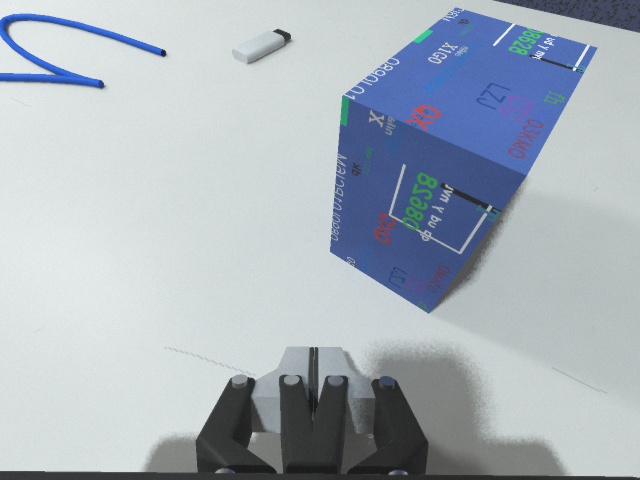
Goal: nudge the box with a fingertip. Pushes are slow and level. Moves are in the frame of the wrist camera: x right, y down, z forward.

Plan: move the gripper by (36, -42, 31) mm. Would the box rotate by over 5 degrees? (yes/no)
no

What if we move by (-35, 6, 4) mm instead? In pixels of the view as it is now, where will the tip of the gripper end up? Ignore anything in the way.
(222, 373)

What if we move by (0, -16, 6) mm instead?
(314, 313)
